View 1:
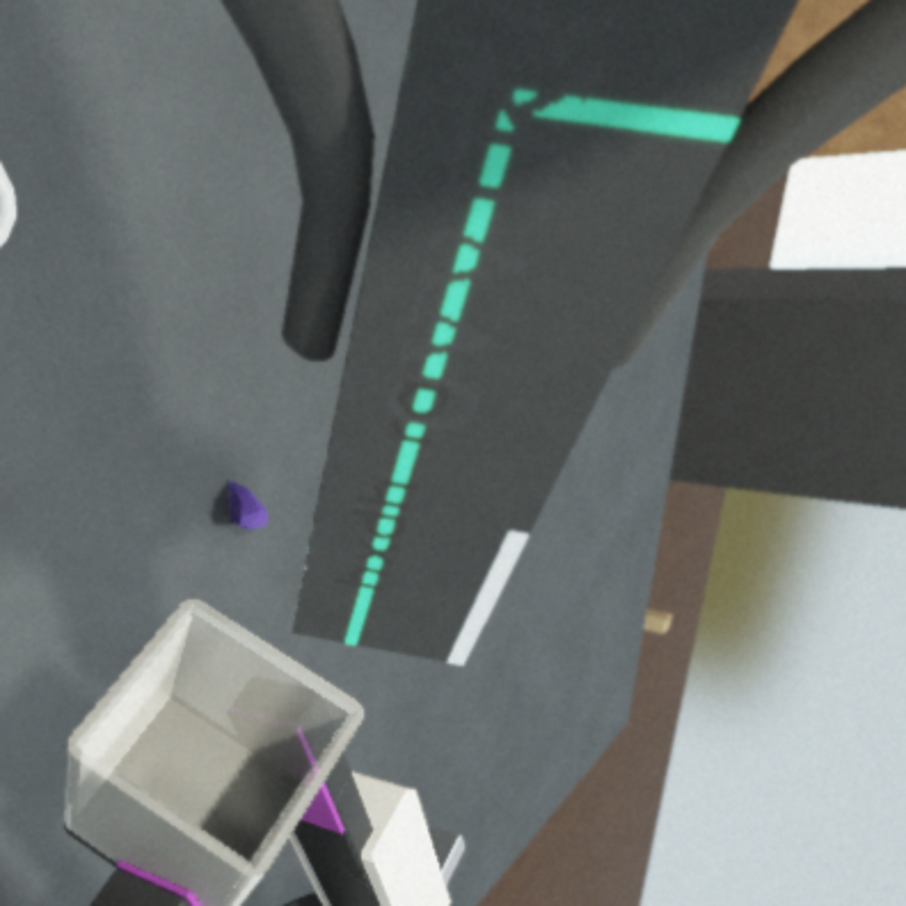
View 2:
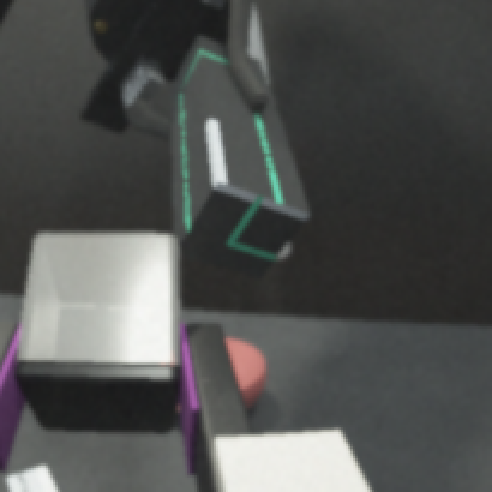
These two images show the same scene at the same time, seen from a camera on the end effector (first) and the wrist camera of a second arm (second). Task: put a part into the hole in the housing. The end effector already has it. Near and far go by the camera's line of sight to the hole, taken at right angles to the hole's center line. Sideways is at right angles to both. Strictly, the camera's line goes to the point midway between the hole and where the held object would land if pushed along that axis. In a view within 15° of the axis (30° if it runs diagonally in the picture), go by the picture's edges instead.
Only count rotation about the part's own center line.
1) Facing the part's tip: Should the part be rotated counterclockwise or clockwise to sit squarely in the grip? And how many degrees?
Clockwise, 11°
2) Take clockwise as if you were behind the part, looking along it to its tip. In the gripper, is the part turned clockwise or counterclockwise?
Clockwise
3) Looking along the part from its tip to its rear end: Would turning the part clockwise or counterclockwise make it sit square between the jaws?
Clockwise
